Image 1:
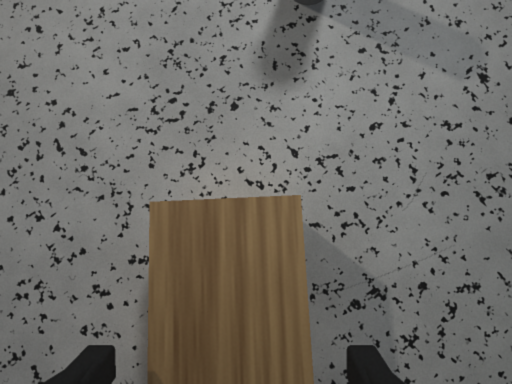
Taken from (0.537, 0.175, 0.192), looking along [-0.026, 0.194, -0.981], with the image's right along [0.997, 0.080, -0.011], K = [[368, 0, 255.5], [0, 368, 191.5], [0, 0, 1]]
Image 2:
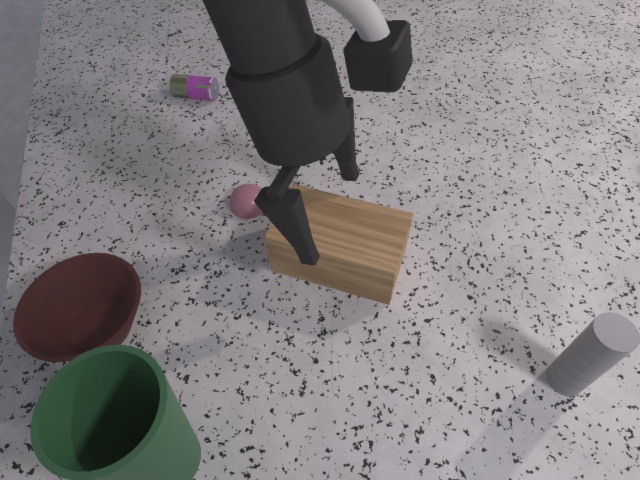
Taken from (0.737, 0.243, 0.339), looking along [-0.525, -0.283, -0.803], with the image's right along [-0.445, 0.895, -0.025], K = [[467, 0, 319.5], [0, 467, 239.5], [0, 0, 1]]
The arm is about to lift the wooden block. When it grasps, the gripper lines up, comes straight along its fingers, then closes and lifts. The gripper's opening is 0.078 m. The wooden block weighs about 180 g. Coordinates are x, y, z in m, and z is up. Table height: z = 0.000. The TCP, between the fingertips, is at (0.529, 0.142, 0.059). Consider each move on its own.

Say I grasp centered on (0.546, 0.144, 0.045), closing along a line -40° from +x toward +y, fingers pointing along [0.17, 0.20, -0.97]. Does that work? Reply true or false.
false

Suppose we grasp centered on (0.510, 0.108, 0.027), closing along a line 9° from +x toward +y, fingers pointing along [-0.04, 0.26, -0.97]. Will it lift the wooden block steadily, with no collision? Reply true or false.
false

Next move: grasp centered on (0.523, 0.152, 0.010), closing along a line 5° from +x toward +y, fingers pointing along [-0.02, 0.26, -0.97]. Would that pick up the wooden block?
Yes

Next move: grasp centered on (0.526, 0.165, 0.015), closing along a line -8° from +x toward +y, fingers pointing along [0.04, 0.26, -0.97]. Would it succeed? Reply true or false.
true

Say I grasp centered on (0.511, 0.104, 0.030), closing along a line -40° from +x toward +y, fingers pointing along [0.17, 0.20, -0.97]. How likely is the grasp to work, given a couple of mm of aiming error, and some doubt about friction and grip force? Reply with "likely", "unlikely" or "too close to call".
unlikely

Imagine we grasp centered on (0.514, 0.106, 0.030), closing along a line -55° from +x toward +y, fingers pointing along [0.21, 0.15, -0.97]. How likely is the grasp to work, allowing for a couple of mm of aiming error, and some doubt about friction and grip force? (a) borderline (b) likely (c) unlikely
c

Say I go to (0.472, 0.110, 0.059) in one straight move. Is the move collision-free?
Yes.

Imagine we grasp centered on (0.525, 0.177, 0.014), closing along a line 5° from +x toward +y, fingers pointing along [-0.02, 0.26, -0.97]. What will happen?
It's held firmly, and lifts cleanly.

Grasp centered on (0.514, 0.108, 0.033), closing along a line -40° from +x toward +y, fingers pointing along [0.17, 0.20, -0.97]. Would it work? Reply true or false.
false

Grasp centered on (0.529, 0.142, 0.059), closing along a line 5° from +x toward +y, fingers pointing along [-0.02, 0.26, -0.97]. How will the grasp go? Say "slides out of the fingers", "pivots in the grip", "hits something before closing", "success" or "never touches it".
never touches it

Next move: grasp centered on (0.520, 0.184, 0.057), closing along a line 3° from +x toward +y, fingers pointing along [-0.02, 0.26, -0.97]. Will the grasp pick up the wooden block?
No

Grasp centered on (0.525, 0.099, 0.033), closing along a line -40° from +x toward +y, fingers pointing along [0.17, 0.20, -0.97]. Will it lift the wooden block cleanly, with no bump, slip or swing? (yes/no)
no
